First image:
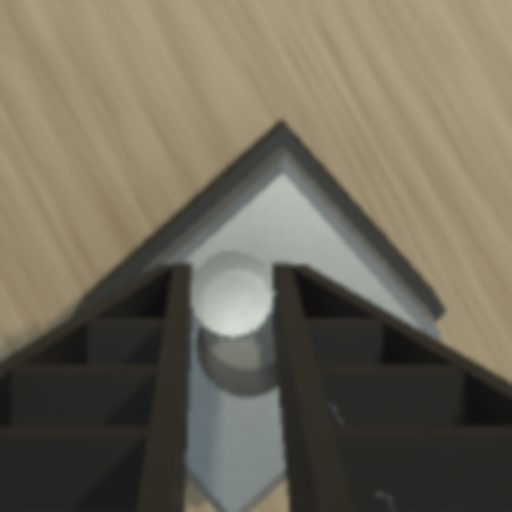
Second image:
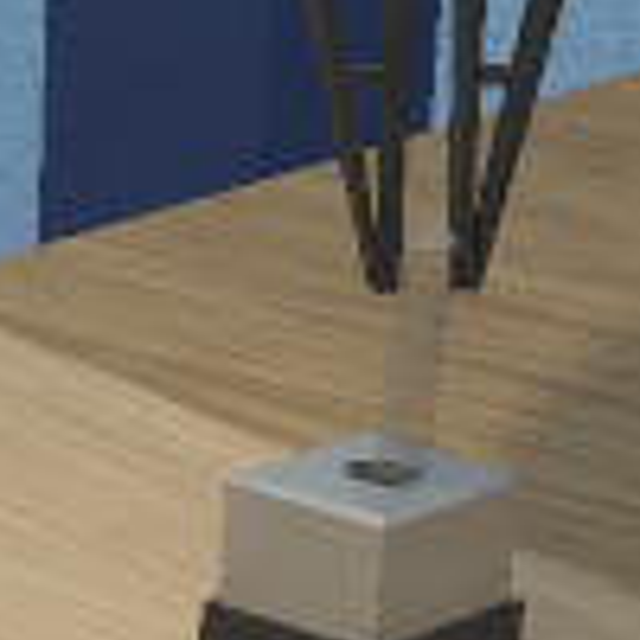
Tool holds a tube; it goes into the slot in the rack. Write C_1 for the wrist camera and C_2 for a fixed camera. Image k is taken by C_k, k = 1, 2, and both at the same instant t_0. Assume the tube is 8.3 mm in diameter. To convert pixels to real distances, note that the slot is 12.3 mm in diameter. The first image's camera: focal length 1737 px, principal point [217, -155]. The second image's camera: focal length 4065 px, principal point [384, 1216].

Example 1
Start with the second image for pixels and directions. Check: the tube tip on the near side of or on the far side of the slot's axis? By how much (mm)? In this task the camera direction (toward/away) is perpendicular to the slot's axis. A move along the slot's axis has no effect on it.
5 mm to the near side
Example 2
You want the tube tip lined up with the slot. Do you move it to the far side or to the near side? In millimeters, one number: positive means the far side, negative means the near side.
5
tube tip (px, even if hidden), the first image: [236, 305]
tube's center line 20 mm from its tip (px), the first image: [234, 299]
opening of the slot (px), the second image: [382, 472]
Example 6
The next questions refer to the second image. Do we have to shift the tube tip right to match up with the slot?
no
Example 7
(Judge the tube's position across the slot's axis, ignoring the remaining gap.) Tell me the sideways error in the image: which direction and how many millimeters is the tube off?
Right, 2 mm
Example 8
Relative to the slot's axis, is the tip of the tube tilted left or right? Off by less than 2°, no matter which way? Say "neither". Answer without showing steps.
left
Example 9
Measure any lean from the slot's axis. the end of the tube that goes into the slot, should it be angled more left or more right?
right
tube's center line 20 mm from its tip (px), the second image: [415, 344]
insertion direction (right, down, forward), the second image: [-0.08, 0.89, 0.46]
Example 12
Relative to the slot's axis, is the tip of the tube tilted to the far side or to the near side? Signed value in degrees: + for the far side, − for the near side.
11
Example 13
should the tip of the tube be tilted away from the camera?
no
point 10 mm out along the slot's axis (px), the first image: [246, 362]
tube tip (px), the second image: [398, 468]
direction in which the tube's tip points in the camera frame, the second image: [-0.11, 0.78, 0.62]
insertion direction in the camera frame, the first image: [0.03, 0.09, 1.00]
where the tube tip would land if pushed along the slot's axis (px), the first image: [236, 302]
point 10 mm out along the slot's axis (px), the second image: [387, 406]
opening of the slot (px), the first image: [247, 345]
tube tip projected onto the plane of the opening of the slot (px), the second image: [397, 483]
